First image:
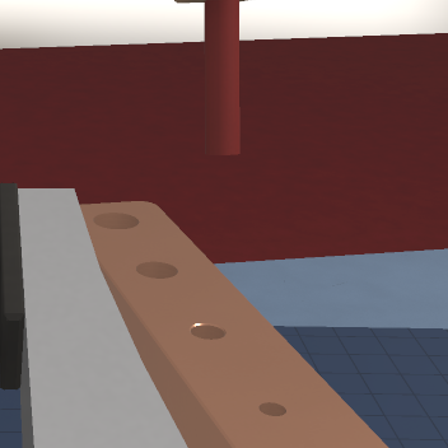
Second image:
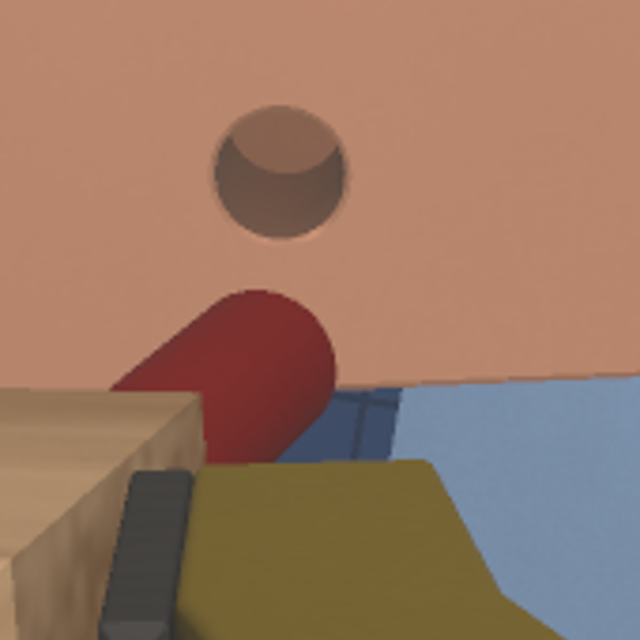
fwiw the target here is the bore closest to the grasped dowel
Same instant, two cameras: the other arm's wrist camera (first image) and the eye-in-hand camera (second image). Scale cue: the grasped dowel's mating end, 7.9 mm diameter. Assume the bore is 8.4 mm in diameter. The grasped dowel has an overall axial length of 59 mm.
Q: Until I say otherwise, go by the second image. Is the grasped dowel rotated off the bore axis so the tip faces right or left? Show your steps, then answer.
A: Tip at [261, 365]
30 mm back along its center line: [69, 539]
If it were straight, that would be at [243, 546]
The difference has a component of 175.6 px left
At about 23.41 px/mm, that's 175.6 / 23.41 = 7.5 mm
Its back end leans asin(7.5 / 30) = 14° that way, so its tip points right
Answer: right

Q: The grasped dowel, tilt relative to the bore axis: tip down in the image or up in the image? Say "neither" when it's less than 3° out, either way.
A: neither
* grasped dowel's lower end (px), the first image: [222, 154]
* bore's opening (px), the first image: [207, 331]
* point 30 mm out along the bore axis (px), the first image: [217, 219]
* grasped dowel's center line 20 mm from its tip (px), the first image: [222, 68]
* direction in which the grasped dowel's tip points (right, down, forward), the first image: [0.03, 0.99, 0.12]
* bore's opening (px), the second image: [280, 176]
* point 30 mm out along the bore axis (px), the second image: [269, 286]
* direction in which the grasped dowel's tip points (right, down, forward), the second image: [0.22, -0.32, 0.92]
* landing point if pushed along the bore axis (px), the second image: [280, 178]
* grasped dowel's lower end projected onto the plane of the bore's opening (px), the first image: [207, 331]
